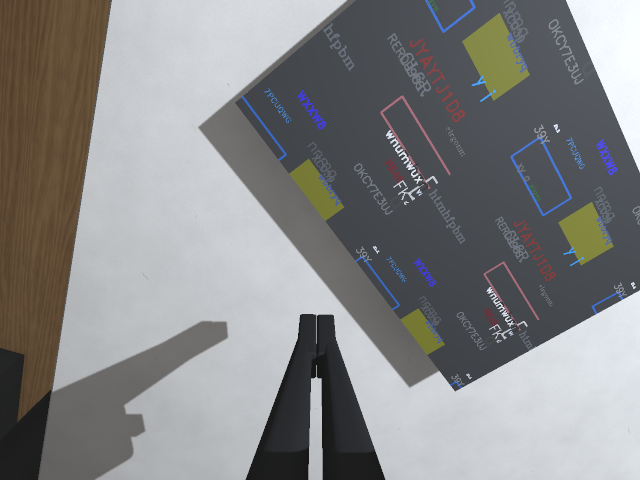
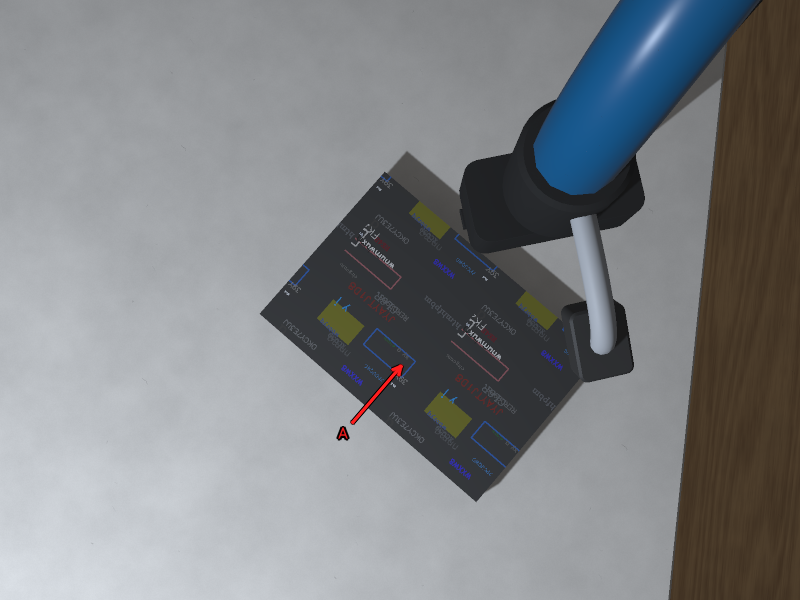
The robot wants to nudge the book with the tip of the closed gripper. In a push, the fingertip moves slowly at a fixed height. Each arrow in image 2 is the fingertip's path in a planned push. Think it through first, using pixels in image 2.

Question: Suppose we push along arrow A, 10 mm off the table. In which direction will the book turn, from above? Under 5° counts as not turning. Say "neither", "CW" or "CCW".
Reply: Center of mass: (429, 334)
Path: (352, 422) to (401, 366)
Looking along the push, its line passes 1 mm left of the center of mass.
That leaves almost no lever to turn it.
Answer: neither
